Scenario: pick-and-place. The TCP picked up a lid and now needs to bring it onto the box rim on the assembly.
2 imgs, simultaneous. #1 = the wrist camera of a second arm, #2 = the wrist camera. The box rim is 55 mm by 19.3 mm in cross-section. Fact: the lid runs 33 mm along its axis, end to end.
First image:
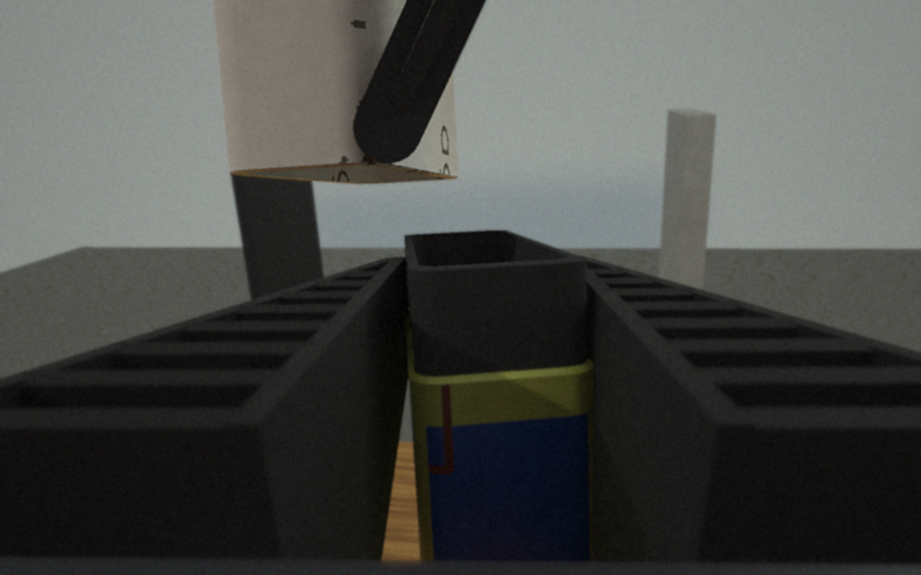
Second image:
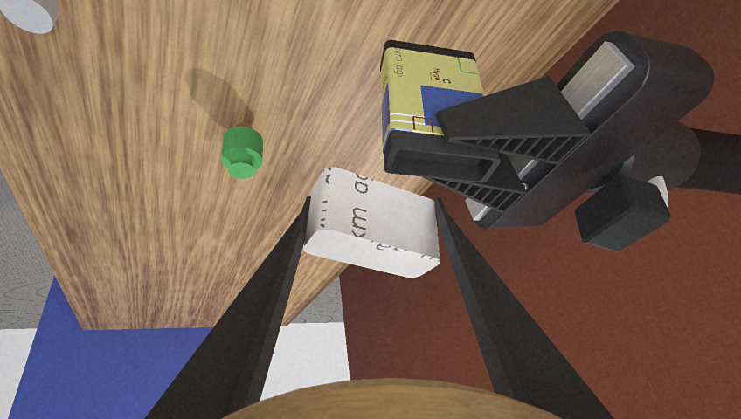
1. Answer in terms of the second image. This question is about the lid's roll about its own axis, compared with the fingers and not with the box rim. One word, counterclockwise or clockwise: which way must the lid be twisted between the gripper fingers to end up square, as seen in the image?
counterclockwise
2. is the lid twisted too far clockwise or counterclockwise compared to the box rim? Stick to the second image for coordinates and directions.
clockwise
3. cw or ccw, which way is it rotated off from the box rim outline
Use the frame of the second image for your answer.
cw
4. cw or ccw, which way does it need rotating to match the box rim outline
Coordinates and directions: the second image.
ccw
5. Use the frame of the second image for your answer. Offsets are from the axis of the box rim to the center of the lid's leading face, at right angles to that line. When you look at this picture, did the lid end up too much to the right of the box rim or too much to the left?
left
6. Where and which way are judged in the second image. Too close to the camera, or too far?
Too far.
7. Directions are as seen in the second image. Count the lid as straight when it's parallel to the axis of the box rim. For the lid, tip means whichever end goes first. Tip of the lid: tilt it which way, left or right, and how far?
2° to the left
